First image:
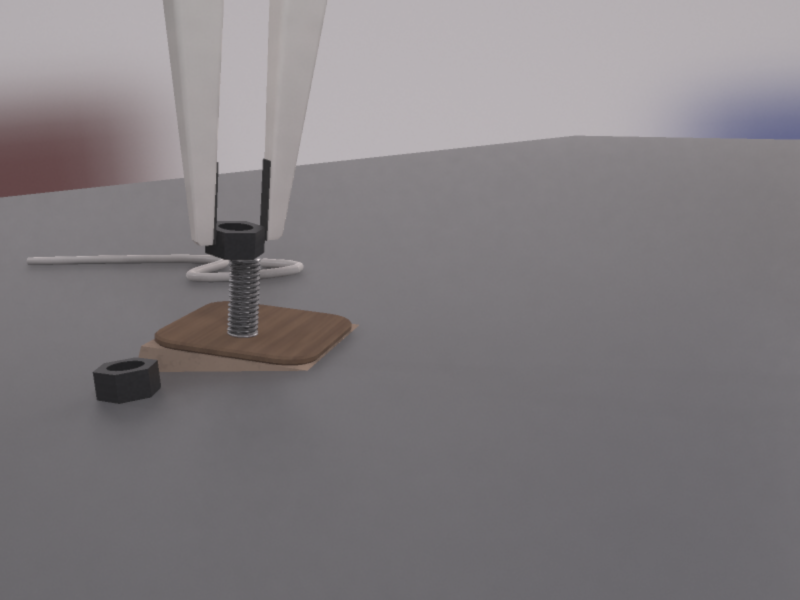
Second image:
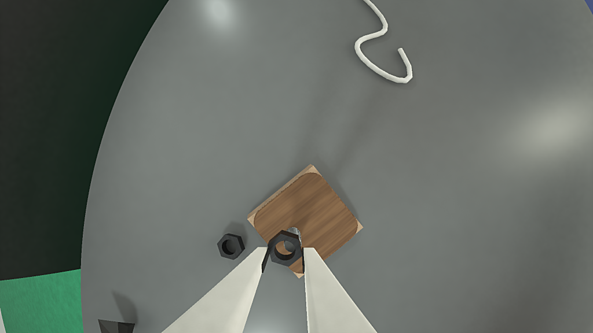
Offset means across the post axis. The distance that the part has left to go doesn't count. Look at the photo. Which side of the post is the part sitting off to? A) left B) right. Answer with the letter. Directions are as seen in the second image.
A
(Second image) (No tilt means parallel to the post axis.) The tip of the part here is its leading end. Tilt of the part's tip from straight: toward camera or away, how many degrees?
Toward, 3°
